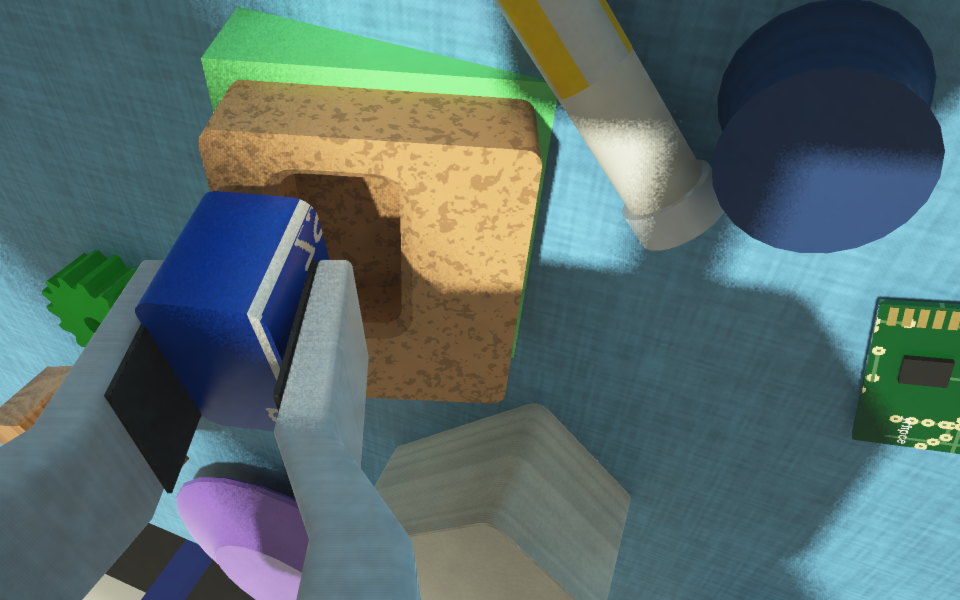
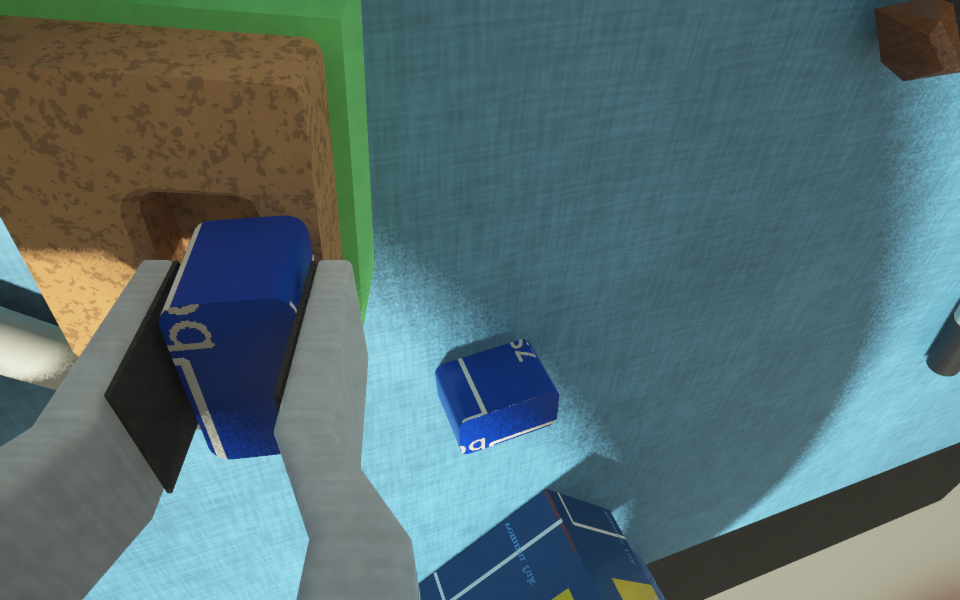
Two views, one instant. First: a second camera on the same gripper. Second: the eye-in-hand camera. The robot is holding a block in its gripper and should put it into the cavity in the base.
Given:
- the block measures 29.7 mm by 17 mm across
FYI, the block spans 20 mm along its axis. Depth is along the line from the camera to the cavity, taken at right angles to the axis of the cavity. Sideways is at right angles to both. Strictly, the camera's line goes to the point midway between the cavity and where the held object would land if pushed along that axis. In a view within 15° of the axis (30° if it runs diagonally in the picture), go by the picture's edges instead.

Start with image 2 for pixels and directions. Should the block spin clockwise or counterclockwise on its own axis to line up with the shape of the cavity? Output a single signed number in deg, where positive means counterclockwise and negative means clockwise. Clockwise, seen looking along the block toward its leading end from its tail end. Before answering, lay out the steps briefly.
Across its leading end, its midline runs from (213, 301) to (320, 292)
Matched to the cavity, that would run from (213, 298) to (321, 295)
So it's rolled about 4° counterclockwise
=> -4

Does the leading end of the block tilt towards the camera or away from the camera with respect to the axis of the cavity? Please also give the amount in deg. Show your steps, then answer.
If it were straight, the block would be seen about 47° from end-on
It's seen about 38° from end-on
Its tail end leans 47 - 38 = 9° towards the camera, so its leading end points away from the camera
=> Away, 9 deg
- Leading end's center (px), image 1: (280, 267)
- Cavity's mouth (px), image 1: (343, 264)
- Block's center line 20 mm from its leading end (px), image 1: (232, 374)
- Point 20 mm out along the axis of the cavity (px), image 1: (321, 358)
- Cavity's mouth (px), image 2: (212, 278)
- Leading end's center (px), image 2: (267, 297)
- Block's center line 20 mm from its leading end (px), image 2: (250, 384)
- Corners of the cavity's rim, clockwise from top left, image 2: (128, 198), (252, 205), (281, 344), (179, 339)
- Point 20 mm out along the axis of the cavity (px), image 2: (171, 373)
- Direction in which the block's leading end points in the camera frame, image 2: [-0.13, -0.61, 0.78]
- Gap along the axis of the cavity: 2.6 mm
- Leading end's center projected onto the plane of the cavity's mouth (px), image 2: (271, 286)
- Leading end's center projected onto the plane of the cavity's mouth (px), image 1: (283, 256)

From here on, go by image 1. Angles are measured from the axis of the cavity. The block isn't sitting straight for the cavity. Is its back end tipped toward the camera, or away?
Away

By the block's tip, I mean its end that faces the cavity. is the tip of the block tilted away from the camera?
no
